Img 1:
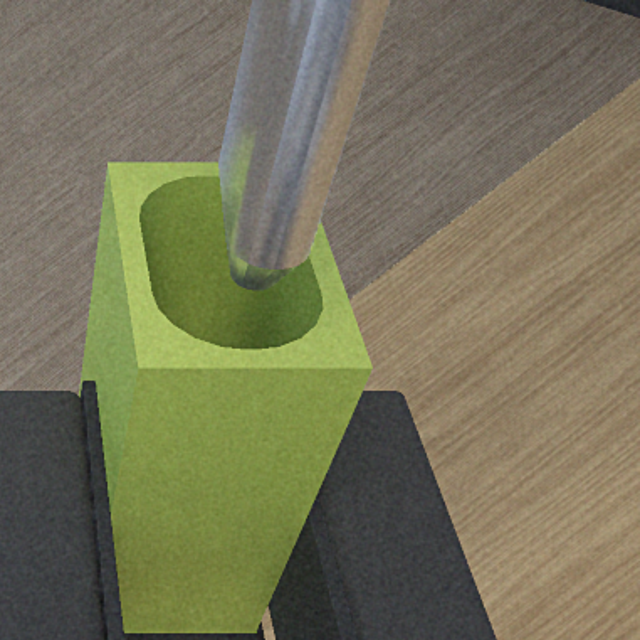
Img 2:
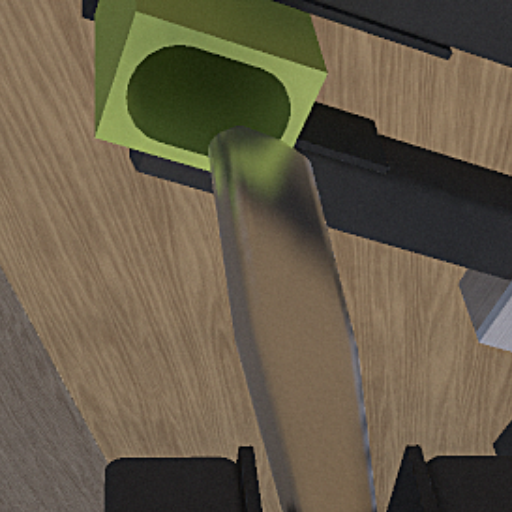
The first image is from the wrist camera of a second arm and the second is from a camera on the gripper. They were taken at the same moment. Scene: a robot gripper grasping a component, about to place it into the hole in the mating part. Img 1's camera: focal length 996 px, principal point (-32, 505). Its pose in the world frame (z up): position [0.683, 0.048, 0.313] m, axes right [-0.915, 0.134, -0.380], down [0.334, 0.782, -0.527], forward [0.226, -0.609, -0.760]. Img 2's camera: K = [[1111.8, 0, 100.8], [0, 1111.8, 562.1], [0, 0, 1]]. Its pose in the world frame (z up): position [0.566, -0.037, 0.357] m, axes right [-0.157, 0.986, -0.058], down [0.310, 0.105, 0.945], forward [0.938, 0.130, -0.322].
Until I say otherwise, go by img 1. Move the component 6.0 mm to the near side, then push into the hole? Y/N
No. That move goes the wrong way. Turn the component 4° counterclockwise, as seen from its tail end. Move the component 6.0 mm to the far side. Then slide it straight in.
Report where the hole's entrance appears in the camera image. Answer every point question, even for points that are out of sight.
(227, 255)
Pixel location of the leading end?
(249, 251)
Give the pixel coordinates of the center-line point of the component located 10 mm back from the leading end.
(284, 120)
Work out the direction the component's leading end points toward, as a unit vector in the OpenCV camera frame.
[0.02, 0.60, 0.80]
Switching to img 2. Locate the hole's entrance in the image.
(208, 106)
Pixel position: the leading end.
(257, 144)
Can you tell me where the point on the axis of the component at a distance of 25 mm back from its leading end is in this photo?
(280, 264)
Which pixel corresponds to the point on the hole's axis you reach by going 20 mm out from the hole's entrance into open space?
(221, 191)
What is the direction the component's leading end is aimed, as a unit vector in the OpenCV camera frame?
[-0.01, -0.77, 0.64]
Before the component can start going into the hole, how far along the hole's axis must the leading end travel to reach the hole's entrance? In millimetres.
5.2 mm
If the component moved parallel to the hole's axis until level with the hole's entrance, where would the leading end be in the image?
(253, 123)
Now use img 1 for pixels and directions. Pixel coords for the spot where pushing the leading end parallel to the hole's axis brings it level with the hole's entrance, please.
(234, 308)
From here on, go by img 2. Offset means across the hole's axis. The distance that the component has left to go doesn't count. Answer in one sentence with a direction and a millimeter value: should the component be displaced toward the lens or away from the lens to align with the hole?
It should be displaced 3.6 mm toward the lens.
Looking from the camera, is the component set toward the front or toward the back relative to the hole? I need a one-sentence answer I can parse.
It is set toward the back.
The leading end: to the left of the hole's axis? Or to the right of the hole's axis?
right
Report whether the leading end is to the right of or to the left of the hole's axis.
right
